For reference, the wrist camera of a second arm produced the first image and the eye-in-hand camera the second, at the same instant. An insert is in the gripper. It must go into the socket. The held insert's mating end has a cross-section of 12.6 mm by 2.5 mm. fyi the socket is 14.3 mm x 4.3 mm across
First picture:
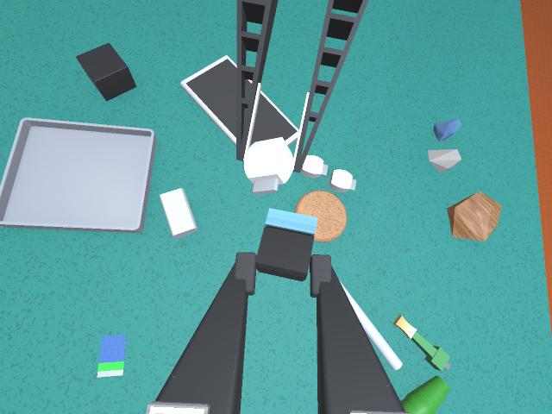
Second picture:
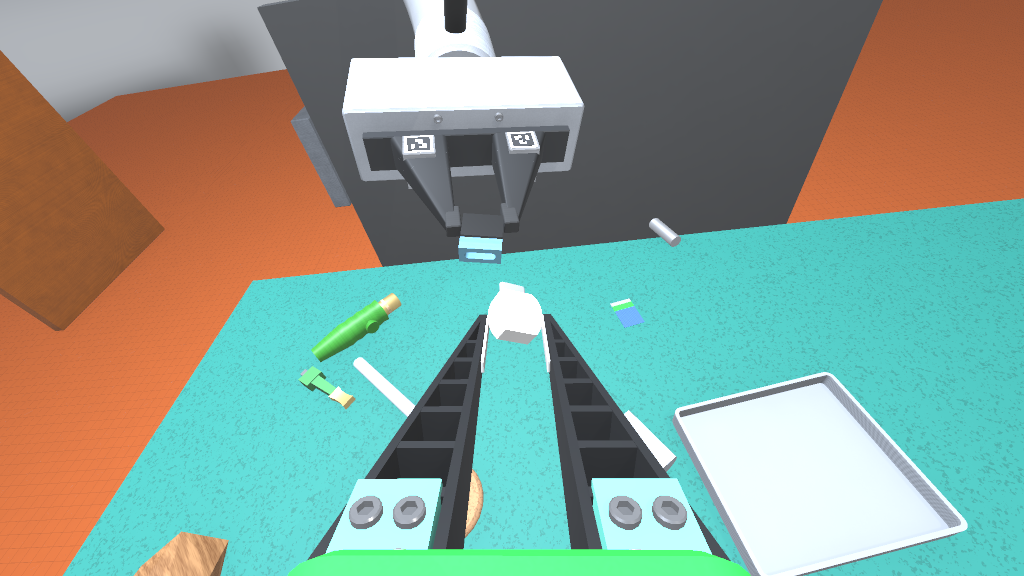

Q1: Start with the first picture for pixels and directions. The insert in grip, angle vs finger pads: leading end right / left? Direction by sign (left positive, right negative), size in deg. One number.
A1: -5
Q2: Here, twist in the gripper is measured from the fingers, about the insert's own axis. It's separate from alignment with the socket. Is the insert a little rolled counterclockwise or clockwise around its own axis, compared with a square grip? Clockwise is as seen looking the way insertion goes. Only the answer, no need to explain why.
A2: Clockwise
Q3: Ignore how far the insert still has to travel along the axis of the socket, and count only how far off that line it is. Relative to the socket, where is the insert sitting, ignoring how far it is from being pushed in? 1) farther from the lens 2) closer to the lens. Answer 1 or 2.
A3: 1
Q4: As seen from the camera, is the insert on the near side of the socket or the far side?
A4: far
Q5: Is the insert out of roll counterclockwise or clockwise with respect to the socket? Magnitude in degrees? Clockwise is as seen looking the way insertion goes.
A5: Clockwise, 23°
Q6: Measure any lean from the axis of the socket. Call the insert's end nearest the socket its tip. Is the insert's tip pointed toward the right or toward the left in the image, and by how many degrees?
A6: Toward the right, 6°
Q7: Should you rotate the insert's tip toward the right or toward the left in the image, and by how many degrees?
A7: Toward the left, 6°
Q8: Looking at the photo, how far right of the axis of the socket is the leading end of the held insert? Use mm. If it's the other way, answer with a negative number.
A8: -15
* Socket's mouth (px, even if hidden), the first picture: (292, 217)
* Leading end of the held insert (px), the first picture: (264, 192)
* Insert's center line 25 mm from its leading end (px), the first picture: (271, 147)
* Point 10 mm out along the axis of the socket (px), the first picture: (297, 196)
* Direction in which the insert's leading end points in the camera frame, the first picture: [-0.11, 0.89, -0.45]
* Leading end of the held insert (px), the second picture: (511, 285)
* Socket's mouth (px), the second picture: (480, 256)
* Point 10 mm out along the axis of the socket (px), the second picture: (478, 272)
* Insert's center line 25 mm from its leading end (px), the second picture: (516, 333)
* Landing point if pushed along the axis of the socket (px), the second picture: (512, 265)
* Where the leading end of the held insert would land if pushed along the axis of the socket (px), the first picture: (257, 215)
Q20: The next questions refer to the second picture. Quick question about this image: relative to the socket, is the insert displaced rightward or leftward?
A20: It's displaced rightward.
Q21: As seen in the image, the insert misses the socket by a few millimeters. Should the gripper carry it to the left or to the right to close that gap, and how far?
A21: To the left, 15 mm
